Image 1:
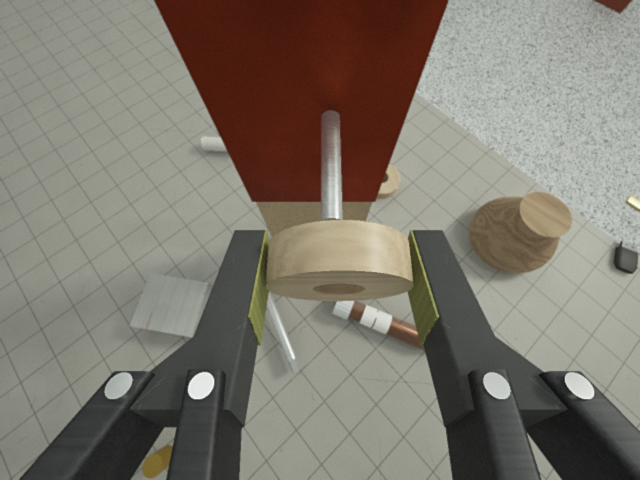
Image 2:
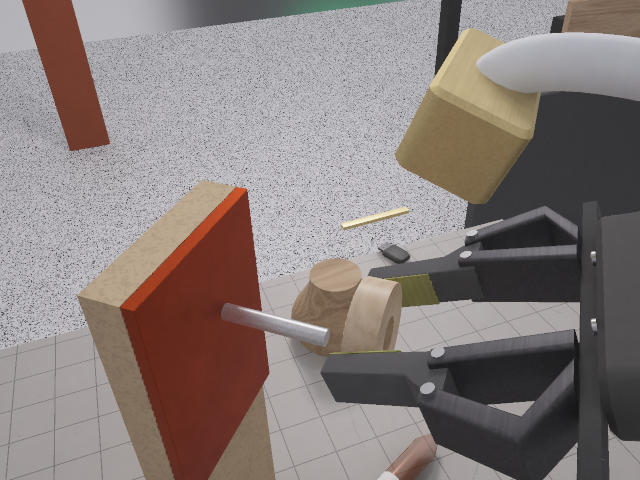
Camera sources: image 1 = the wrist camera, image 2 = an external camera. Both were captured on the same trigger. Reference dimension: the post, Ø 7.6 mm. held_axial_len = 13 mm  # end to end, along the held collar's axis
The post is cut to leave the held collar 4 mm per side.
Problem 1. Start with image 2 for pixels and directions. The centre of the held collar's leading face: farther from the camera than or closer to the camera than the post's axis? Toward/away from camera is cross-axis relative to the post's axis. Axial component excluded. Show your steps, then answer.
Image 2: leading end at [357, 328], post at [326, 337]
Image 1: leading end at [337, 248], post at [331, 222]
Let g be the gap along the axis, d the offset away from image 2's camera, and s the offset downward in image 2
s ≈ -6.8 mm
In image 2 it looks 10.8 mm out along the axis: 0.97 g + 0.26 d = 10.8
In image 1 it looks 1.8 mm across the axis (right is positive): 0.65 d - 0.76 s = 1.8
Solving: g = 12.5 mm, d = -5.2 mm
Answer: Closer

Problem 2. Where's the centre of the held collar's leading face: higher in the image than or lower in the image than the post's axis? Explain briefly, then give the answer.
Leading end at [357, 328], post at [326, 337]
Gap along the axis ≈ 12.6 mm
Pushed straight on, it lands at [327, 320]
Its miss has a component of 16.9 px up in the image
Scale that way ≈ 2.47 px/mm
Offset = 16.9 / 2.47 = 6.8 mm
Answer: Higher
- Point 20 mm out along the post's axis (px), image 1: [332, 277]
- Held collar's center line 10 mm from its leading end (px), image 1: [338, 280]
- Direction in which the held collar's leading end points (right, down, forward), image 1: [0.00, -0.92, 0.38]
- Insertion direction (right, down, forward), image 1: [0.00, -0.93, 0.36]
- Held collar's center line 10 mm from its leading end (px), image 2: [381, 334]
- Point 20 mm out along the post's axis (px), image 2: [373, 350]
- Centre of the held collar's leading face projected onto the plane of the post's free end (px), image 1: [337, 211]
